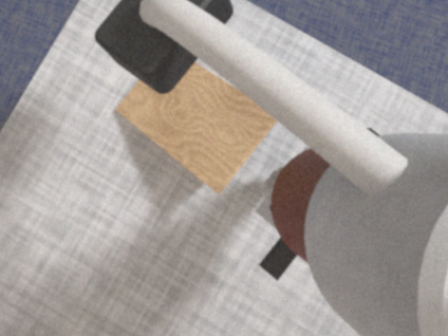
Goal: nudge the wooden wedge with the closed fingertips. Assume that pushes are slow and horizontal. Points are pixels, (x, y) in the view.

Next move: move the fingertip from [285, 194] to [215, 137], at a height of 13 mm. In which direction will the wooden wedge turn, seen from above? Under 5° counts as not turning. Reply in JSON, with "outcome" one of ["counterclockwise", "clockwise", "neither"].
{"outcome": "neither"}
